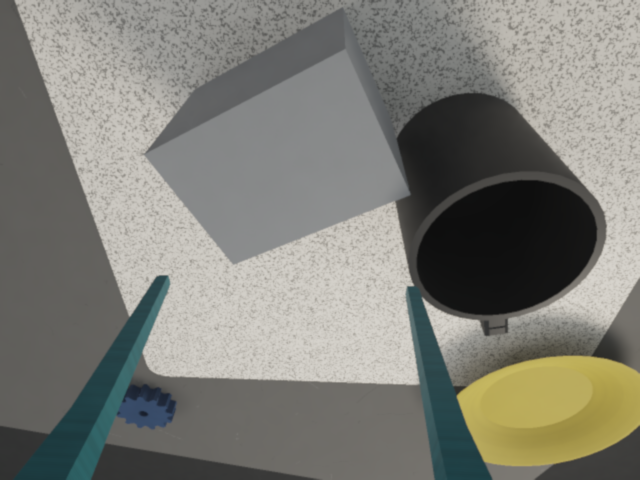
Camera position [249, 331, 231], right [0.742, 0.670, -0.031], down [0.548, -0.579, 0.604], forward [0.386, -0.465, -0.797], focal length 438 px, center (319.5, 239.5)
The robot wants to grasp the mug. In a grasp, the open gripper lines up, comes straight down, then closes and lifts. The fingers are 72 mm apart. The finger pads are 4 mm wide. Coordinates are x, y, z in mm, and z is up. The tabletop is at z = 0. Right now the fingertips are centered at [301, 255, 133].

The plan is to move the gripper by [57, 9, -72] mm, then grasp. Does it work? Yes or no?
Yes

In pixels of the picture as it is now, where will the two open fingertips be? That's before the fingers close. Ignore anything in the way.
[329, 228] and [480, 235]
